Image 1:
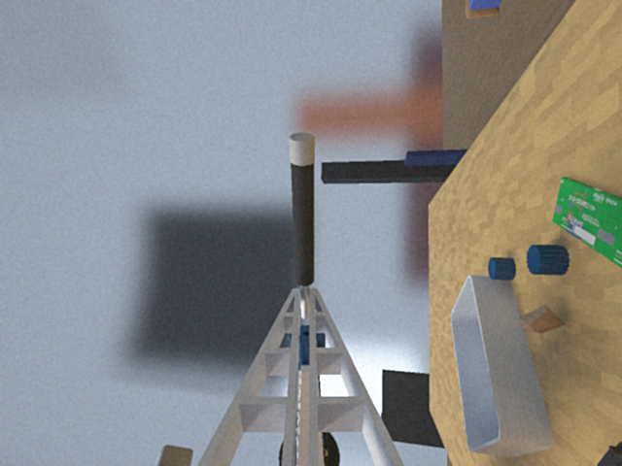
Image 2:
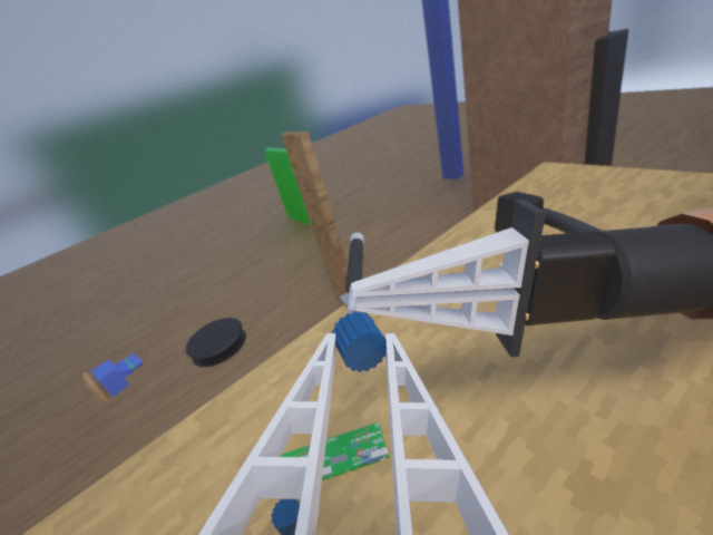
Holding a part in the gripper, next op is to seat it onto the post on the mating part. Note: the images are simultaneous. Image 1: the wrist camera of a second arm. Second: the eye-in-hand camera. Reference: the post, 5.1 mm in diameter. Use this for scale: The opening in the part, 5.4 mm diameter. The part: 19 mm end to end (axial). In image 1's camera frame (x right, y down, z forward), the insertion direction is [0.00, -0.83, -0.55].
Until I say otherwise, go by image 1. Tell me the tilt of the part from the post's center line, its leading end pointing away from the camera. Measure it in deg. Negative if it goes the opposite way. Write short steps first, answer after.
Leading end at [306, 333]
10 mm back along its center line: [307, 348]
If it were straight, that would be at [307, 344]
The difference has a component of 5.1 px closer to the camera
At about 1.37 px/mm, that's 5.1 / 1.37 = 3.7 mm
Its rear end leans asin(3.7 / 10) = 22° that way, so its leading end points farther from the camera
Answer: 22

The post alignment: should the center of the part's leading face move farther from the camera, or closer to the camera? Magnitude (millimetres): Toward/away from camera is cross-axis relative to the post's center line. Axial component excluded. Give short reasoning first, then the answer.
Image 1: leading end at [306, 333], post at [305, 315]
Image 2: leading end at [352, 330], post at [351, 313]
Let g be the gap along the axis, d the offset away from image 1's camera, and s the offset to the right in image 1
s ≈ 0.5 mm
In image 1 it looks 10.6 mm out along the axis: 0.67 g - 0.74 d = 10.6
In image 2 it looks 1.1 mm across the axis (right is positive): -1.0 d + 0.1 s = 1.1
Solving: g = 14.7 mm, d = -1.0 mm
Answer: 1.0 mm farther
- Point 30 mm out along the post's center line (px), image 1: [306, 348]
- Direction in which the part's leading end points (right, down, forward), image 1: [-0.01, -0.98, -0.20]
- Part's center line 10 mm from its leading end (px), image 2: [359, 341]
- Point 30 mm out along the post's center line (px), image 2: [349, 349]
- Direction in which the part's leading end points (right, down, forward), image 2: [-0.35, -0.41, 0.84]
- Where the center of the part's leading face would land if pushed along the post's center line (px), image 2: [353, 314]
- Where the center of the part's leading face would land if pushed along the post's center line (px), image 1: [306, 317]
